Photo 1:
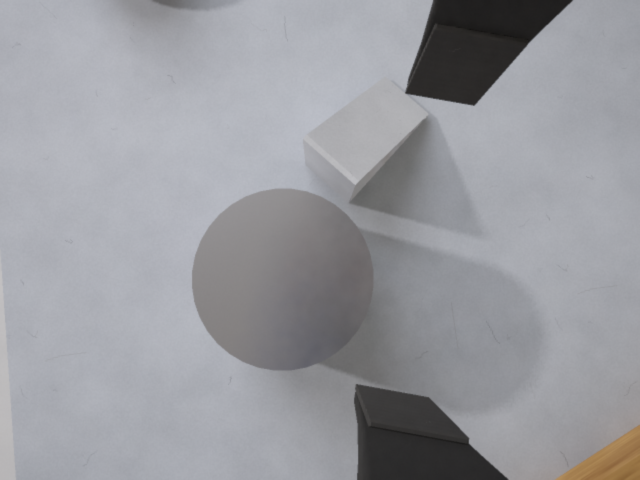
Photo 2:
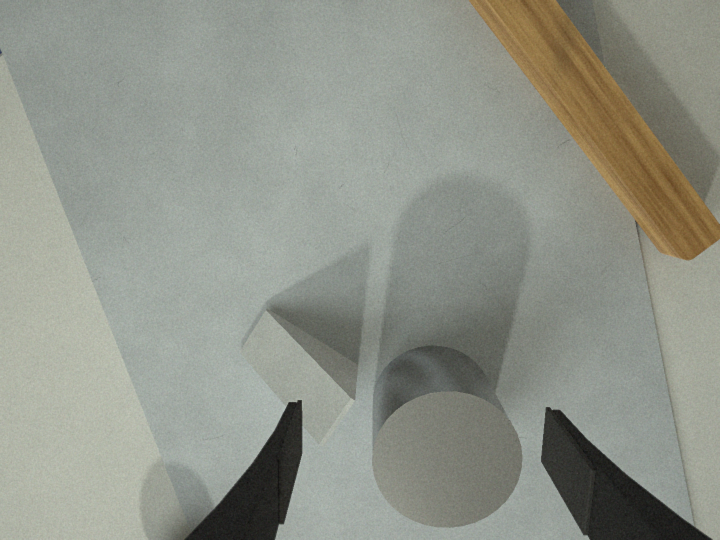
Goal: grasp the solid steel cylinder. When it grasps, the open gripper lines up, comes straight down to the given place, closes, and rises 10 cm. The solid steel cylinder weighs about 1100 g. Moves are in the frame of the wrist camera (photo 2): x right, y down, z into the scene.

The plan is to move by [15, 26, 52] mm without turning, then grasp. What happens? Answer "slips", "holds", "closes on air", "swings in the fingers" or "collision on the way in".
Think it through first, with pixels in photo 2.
Open fingertips: [354, 451] and [533, 456]
Their height above the table: 43 mm
Way in: clear.
The fingers overlap it by 8 mm from their tips.
Width at the pads: 57 mm
Once gripped, the pads press on it head-on.
Weight: about 1100 g
Center of mass: [438, 428], 2 mm horizontally from the middle of where it's gripped
The pads can hold that.
Answer: holds
